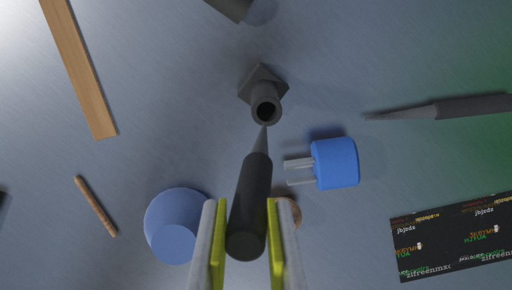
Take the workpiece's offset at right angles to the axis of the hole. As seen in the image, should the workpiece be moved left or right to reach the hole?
Right

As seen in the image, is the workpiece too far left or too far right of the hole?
Too far left

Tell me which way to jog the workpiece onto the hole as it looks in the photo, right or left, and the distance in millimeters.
Right, 1.6 millimeters

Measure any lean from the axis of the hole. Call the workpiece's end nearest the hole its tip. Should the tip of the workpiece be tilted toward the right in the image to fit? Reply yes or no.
no

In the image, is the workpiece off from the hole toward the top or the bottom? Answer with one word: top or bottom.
bottom

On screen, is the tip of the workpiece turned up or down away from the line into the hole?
up

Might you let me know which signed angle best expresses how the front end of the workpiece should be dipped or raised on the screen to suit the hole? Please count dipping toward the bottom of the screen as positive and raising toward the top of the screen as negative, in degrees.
+4°

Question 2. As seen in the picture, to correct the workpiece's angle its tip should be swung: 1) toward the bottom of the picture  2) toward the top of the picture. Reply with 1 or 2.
1
